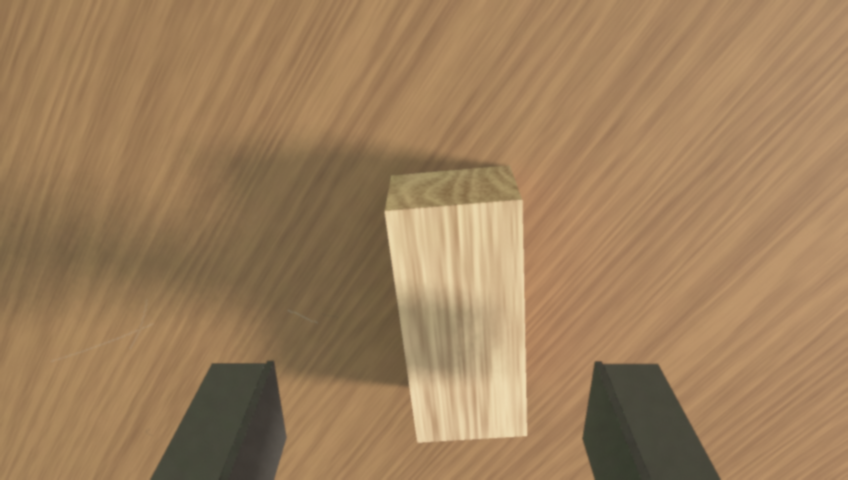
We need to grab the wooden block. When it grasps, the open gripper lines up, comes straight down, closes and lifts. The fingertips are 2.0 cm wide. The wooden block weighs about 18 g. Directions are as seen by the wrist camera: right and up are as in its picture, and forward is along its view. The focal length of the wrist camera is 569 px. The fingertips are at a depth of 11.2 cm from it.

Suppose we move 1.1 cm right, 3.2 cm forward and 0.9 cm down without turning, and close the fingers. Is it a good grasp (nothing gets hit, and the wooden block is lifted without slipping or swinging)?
Yes

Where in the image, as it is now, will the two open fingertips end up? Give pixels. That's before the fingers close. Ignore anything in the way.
(355, 399) and (593, 399)
